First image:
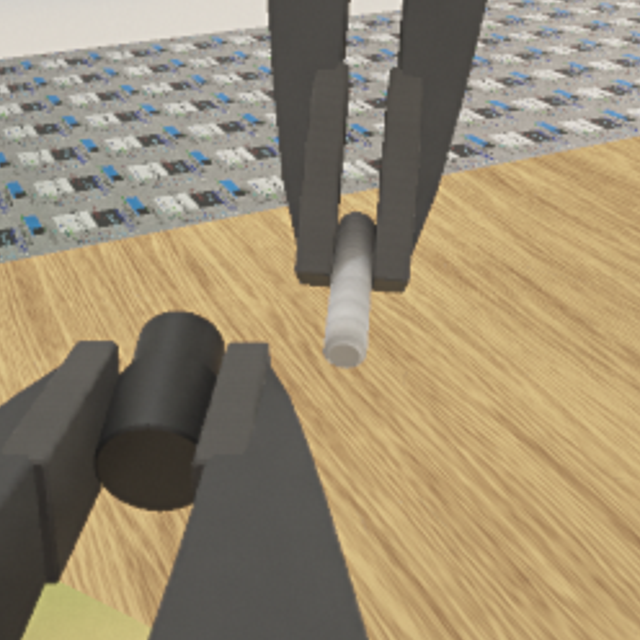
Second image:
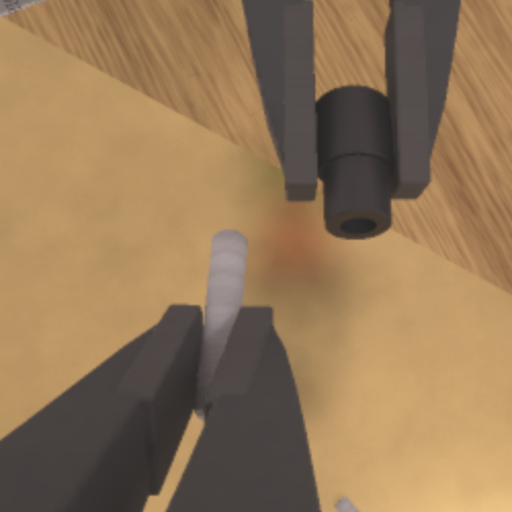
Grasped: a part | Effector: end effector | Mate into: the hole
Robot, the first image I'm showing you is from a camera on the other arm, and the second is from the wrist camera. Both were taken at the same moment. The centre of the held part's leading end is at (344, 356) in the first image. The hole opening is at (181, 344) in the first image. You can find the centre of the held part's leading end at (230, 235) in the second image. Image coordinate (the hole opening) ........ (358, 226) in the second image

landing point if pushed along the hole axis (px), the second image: (230, 233)
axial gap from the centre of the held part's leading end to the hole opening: 0 mm
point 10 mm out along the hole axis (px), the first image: (188, 313)

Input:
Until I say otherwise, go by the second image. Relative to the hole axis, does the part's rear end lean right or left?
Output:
left

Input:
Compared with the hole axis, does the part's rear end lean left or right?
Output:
left
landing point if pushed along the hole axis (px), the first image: (344, 357)
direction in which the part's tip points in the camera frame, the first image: [-0.07, 0.63, -0.78]

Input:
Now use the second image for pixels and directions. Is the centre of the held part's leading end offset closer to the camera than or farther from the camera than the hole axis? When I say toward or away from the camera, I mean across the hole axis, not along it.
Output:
farther

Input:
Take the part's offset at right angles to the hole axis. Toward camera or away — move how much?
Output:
3 mm toward the camera.

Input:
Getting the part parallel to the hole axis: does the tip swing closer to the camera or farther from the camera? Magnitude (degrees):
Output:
4 deg closer

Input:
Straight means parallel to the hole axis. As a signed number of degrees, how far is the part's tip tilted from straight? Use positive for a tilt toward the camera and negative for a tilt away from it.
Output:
-4°
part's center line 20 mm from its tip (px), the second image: (223, 313)
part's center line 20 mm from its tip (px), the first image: (350, 290)
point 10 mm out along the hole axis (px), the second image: (360, 265)
